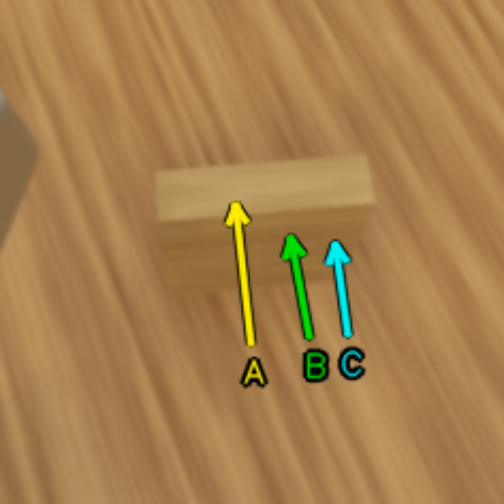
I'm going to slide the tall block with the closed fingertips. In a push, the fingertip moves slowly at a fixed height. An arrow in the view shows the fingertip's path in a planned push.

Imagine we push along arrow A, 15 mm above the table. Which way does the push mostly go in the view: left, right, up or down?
up

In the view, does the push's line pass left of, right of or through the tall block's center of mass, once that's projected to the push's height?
Left of it

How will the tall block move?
It slides, and turns clockwise by about 45° (seen from above).
